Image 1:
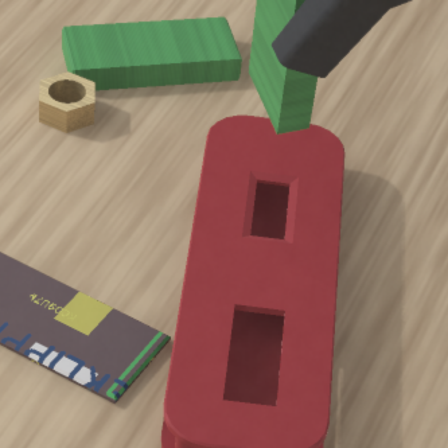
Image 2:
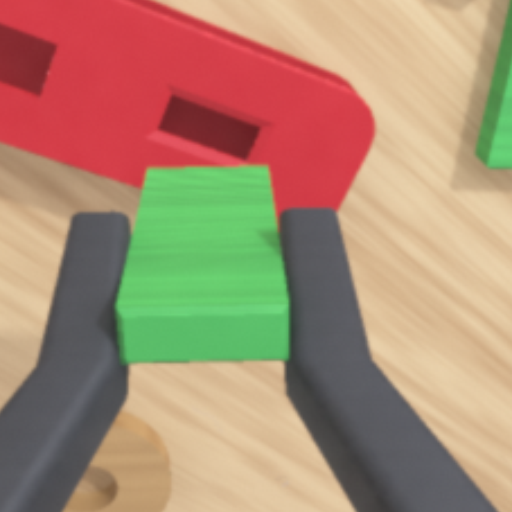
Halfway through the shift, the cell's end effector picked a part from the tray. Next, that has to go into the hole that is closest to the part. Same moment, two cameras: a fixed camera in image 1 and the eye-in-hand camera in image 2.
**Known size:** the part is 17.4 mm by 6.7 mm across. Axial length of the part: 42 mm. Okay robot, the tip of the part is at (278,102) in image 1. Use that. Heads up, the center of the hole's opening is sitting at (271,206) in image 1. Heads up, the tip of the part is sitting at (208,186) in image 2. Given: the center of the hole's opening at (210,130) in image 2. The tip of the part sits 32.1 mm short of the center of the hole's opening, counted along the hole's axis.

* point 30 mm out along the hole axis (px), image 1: (286,97)
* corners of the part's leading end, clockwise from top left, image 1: (252,76), (277,71), (304,128), (278,133)
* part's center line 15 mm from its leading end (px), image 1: (285,46)
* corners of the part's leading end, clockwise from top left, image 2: (152,170), (263,168), (263,202), (154,205)
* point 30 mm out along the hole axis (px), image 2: (231,200)
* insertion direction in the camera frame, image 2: [-0.12, -0.46, 0.88]
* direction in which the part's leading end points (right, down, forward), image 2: [-0.01, -0.42, 0.91]
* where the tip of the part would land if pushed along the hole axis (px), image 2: (190,114)
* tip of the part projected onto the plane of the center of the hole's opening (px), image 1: (261,219)
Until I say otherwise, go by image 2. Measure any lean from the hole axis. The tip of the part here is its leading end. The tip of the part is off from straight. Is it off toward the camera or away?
away
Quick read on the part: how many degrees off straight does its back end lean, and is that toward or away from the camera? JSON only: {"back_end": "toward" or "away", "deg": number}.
{"back_end": "toward", "deg": 4.4}
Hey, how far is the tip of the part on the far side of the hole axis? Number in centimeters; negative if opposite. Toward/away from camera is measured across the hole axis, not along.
-0.41
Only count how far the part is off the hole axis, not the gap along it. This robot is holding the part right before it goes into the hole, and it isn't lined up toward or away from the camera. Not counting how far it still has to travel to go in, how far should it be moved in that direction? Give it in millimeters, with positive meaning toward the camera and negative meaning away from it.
-4.1 mm
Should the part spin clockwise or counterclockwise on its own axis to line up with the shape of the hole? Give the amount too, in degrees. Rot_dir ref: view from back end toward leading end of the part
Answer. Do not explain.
24.1° clockwise
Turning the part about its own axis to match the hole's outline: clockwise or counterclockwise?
clockwise
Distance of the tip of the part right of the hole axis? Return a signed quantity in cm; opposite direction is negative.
-0.27
